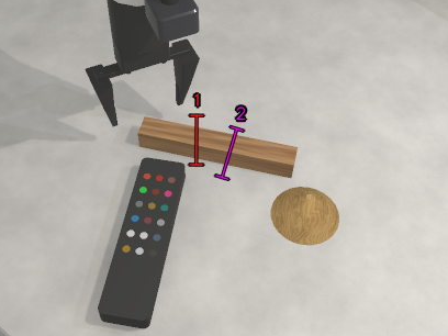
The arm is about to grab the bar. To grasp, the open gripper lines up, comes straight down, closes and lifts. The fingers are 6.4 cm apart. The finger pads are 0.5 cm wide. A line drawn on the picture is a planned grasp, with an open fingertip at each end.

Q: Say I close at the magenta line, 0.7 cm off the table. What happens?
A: It's held firmly, and lifts cleanly.
